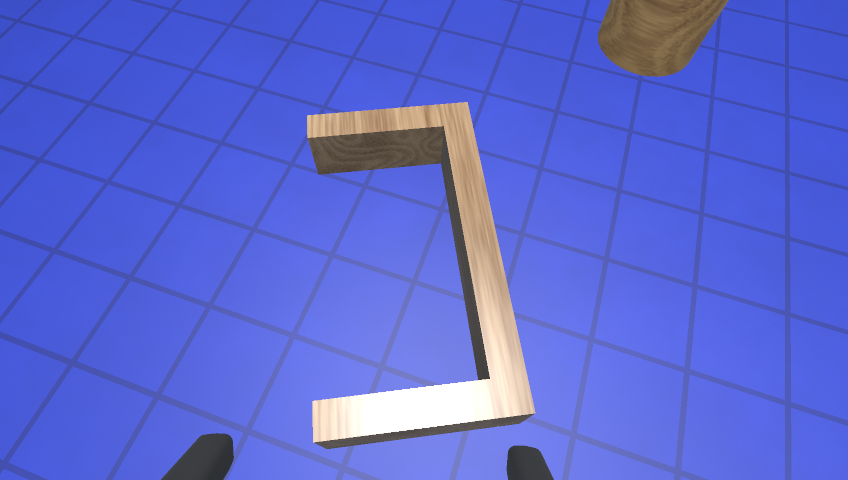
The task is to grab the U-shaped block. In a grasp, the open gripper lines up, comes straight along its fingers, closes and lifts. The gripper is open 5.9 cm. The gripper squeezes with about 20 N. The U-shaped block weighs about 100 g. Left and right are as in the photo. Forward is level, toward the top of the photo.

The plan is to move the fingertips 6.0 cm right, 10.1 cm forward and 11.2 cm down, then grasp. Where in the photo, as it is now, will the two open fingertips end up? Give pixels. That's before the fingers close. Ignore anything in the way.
[456, 254] and [570, 259]

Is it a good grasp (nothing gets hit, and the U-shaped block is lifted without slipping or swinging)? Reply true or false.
true
